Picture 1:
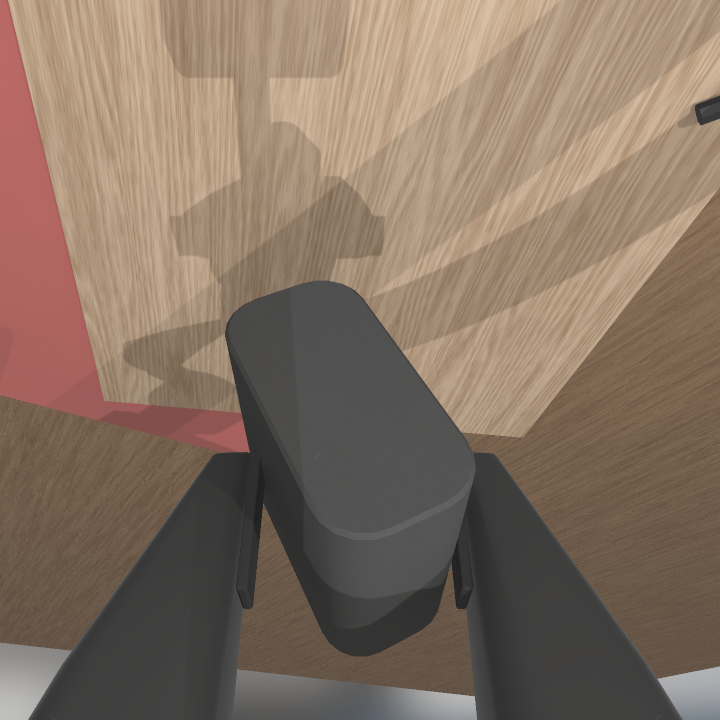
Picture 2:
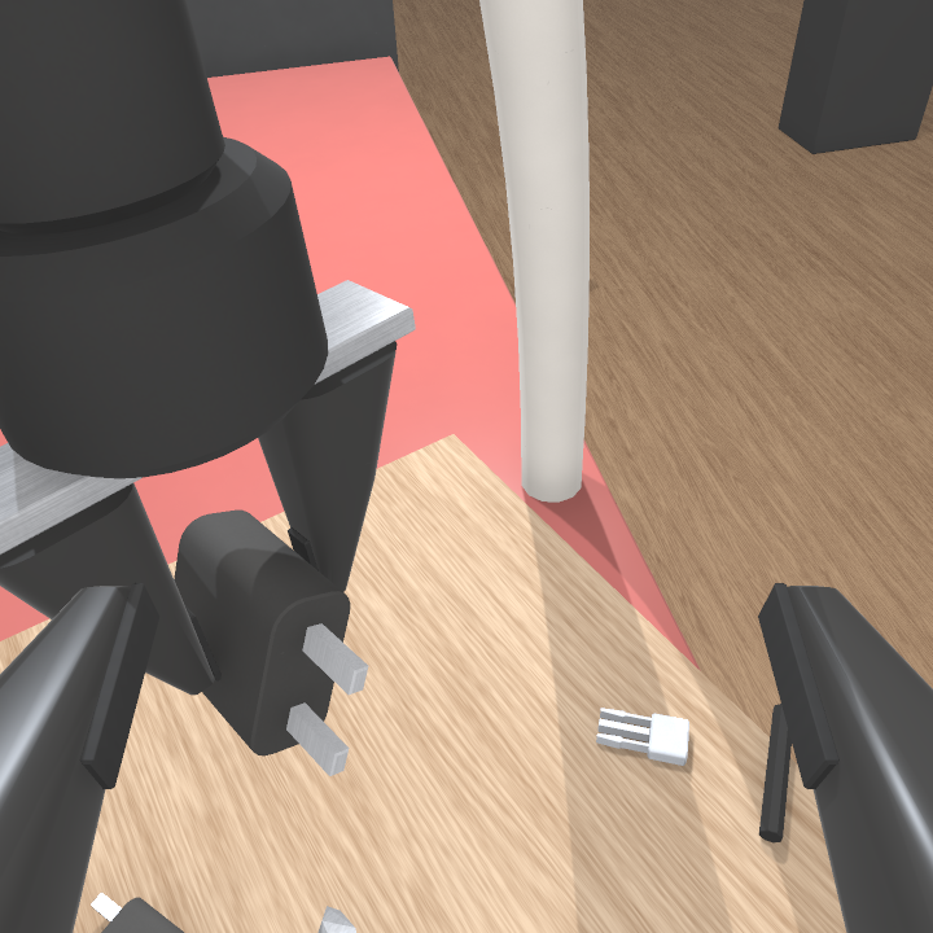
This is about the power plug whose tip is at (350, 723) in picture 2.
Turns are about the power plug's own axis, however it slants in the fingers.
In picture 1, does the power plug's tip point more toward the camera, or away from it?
away
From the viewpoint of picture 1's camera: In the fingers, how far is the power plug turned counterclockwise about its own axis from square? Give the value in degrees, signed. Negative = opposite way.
+27
